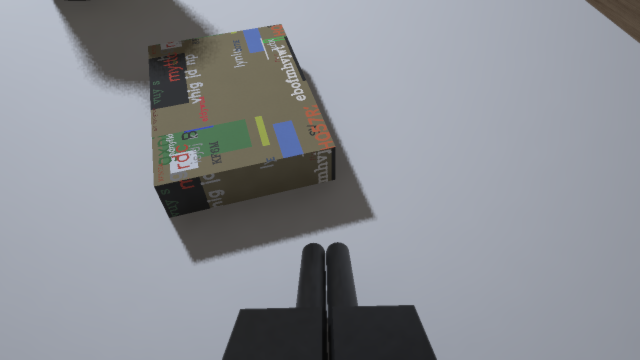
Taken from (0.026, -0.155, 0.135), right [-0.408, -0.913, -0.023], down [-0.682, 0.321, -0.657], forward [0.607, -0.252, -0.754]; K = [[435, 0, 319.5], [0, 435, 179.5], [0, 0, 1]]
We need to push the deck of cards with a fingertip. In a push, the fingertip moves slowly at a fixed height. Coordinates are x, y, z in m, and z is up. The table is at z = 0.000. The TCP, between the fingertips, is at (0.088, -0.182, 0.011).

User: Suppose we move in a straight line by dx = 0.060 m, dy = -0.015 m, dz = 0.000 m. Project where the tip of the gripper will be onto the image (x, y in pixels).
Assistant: (299, 143)

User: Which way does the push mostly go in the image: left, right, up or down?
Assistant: up

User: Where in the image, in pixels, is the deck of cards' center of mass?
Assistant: (233, 106)

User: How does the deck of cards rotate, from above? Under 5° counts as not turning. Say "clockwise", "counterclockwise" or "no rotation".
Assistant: counterclockwise
